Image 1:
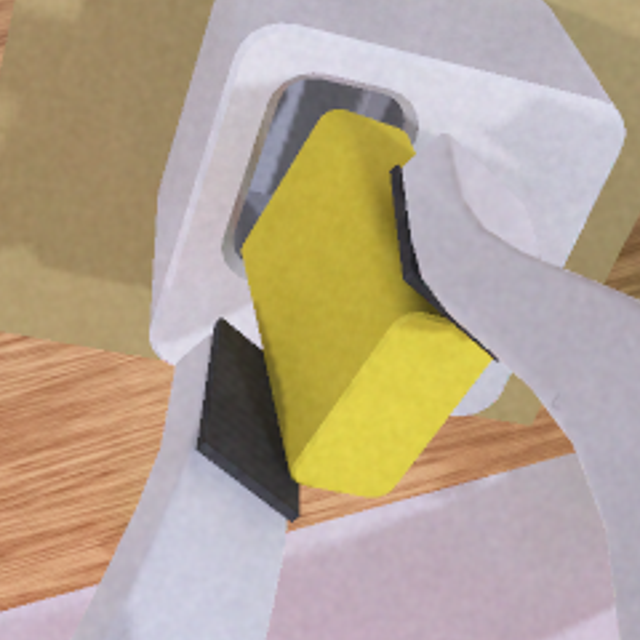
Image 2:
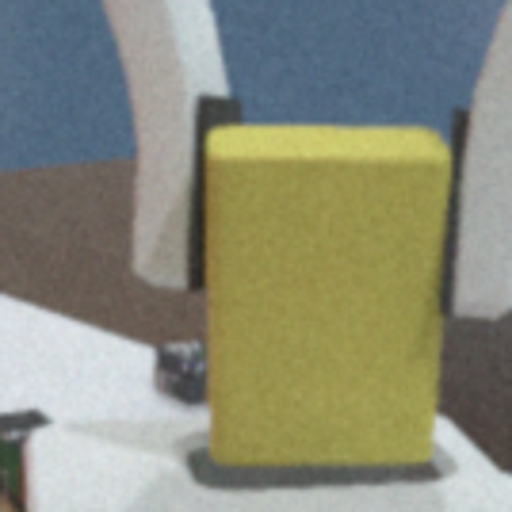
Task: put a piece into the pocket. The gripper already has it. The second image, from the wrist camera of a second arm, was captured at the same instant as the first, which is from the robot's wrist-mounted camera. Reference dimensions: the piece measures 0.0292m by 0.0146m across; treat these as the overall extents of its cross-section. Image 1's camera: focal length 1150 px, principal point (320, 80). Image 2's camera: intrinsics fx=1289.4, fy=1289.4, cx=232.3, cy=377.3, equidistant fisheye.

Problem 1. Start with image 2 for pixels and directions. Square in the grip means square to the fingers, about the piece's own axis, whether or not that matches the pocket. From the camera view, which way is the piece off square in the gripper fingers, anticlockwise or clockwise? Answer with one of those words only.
anticlockwise
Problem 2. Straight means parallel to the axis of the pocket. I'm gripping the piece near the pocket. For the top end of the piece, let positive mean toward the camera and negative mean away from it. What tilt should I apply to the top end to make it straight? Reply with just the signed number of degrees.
-8
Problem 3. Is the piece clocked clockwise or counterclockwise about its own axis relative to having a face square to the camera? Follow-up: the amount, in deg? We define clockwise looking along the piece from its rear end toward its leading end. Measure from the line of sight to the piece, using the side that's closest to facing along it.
Counterclockwise, 4°
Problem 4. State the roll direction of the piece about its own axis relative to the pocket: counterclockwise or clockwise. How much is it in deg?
Clockwise, 10°
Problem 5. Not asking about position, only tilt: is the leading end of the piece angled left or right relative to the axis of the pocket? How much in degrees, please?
Right, 1°
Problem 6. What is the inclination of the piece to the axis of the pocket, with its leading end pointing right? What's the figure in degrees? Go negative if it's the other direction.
1
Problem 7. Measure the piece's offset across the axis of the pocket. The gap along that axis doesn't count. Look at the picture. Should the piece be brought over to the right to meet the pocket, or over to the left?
left
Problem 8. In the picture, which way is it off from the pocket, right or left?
right
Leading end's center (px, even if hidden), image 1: (323, 195)
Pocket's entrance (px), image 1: (318, 189)
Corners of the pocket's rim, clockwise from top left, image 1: (289, 76), (416, 106), (344, 290), (225, 267)
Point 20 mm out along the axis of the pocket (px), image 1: (331, 272)
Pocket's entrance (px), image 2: (314, 455)
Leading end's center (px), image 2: (320, 439)
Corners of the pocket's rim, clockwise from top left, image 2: (180, 435), (412, 427), (455, 475), (201, 487)
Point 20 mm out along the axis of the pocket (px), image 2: (321, 310)
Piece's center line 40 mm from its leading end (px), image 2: (326, 148)
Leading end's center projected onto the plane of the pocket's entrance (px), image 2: (319, 456)
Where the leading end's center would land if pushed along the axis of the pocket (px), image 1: (321, 186)
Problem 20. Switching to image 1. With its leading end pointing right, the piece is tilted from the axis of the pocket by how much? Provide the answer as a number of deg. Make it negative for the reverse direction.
-6
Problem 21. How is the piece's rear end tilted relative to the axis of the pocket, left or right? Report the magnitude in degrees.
Right, 6°
